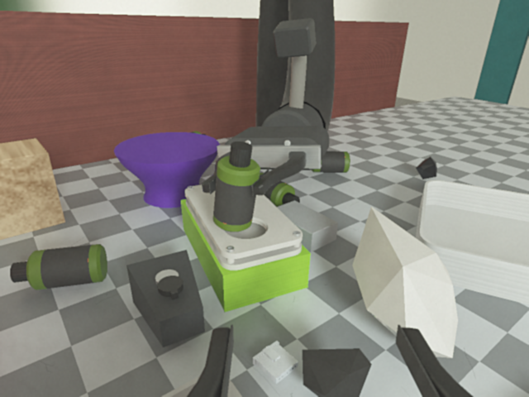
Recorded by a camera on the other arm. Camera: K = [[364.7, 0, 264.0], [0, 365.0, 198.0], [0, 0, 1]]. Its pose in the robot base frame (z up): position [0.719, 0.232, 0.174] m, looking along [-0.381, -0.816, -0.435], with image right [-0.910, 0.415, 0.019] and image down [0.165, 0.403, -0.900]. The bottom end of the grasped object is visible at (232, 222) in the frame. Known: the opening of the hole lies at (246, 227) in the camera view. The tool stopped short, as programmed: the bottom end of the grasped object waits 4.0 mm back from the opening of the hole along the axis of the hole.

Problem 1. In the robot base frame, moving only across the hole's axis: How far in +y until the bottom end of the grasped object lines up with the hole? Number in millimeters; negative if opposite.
4.0
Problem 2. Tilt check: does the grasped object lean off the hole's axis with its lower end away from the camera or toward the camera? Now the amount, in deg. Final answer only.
Away, 5°
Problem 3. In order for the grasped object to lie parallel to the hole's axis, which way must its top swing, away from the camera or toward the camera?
Away
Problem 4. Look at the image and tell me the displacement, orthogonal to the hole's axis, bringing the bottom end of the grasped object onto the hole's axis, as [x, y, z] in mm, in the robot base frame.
[-8.9, 4.0, 0.0]
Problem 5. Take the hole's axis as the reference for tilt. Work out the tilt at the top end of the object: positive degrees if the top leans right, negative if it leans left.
+7°
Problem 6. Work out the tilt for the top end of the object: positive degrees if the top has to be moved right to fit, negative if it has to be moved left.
-7°
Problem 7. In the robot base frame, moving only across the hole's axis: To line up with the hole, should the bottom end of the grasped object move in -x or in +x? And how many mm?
-x, 8.9 mm
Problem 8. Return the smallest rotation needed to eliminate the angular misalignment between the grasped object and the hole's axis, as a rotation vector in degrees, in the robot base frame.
[7, 5, 0]
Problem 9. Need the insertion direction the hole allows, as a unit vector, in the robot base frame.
[0.00, 0.00, -1.00]
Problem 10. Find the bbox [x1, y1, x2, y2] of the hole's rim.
[225, 217, 266, 238]
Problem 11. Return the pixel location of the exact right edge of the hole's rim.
(266, 226)
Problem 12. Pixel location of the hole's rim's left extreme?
(225, 227)
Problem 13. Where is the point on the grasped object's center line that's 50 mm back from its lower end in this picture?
(240, 157)
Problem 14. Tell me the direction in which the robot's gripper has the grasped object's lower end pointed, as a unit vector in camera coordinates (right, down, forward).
[-0.14, 0.85, 0.50]
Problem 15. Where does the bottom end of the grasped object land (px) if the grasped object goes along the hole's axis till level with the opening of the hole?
(232, 227)
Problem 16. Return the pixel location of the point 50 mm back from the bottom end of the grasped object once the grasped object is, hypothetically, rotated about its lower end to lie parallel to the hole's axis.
(230, 154)
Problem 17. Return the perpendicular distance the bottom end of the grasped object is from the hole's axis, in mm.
9.8 mm
